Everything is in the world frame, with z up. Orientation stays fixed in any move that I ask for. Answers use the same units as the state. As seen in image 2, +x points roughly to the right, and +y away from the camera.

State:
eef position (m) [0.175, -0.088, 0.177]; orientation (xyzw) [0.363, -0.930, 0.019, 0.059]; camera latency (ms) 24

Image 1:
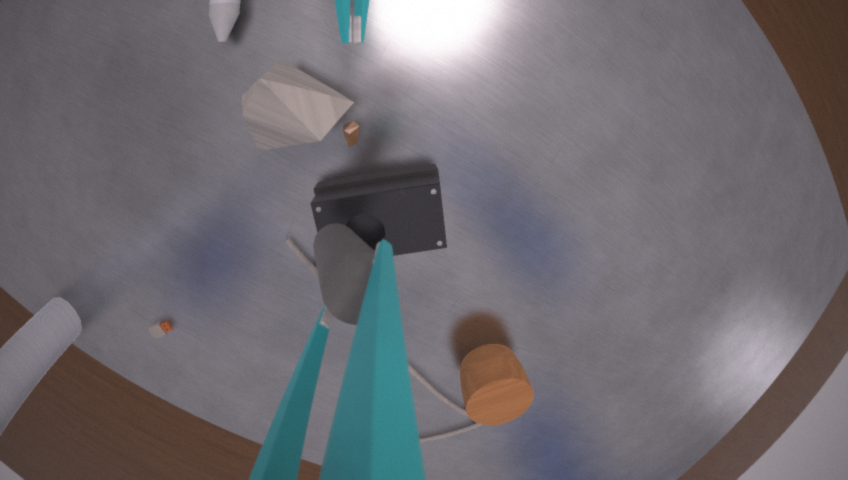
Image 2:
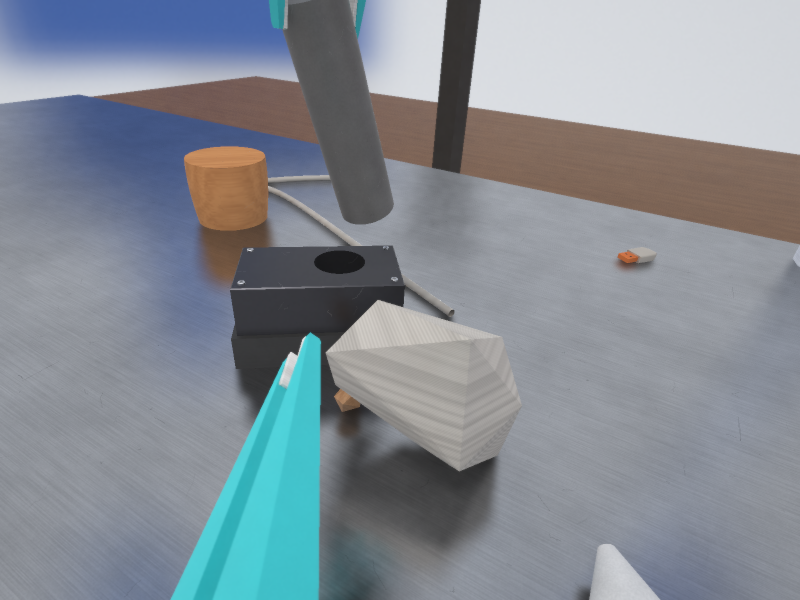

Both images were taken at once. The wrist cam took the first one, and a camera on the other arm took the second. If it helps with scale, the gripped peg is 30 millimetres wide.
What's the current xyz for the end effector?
[0.175, -0.088, 0.177]
